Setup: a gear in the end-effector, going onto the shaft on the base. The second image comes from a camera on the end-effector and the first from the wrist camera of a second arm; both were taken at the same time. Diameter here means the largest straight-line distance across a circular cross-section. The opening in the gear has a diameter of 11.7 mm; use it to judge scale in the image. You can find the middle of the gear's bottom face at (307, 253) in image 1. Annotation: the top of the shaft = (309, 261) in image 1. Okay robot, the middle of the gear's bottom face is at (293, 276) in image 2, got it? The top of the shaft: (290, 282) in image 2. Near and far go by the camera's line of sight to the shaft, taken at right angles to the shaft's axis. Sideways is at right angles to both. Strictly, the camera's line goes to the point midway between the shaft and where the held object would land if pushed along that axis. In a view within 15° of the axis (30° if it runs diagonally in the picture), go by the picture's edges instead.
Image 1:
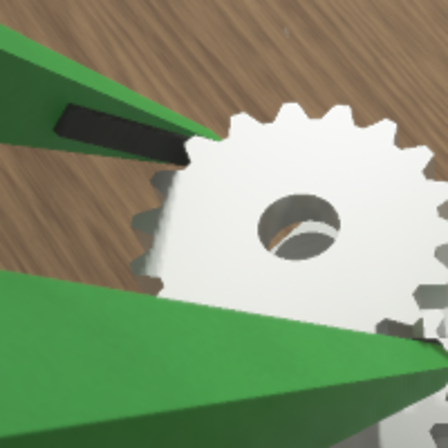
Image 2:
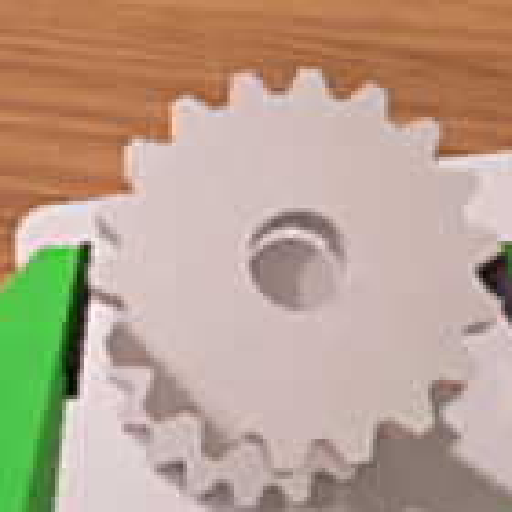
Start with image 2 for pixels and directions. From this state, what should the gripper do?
It's lined up and straight, so slide it straight on.
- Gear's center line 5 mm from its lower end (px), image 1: (301, 234)
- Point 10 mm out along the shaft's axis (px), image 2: (300, 258)
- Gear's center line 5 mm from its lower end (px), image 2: (298, 264)
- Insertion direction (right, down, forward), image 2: [0.00, 0.37, 0.93]
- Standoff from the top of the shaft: 3 mm
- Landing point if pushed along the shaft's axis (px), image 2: (290, 282)
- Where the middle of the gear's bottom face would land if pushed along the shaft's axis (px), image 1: (309, 262)
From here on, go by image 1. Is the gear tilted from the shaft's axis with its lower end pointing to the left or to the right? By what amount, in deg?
0°
